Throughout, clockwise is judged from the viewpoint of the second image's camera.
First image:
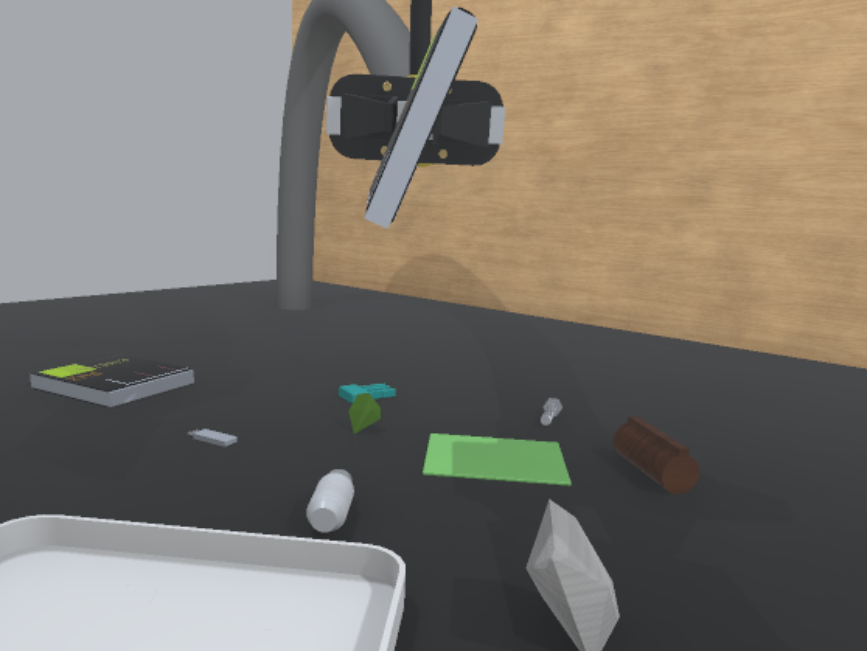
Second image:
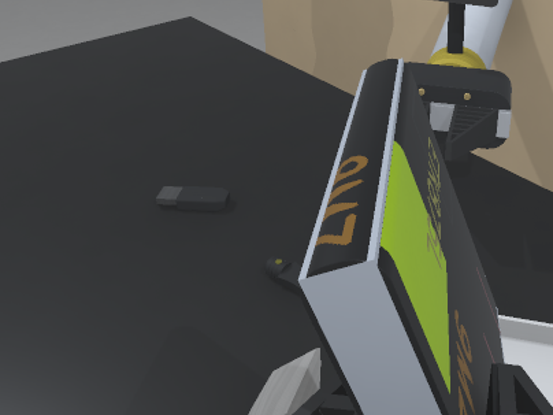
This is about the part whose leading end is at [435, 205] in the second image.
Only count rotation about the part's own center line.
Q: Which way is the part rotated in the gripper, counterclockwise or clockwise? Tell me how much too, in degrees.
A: counterclockwise, 21°
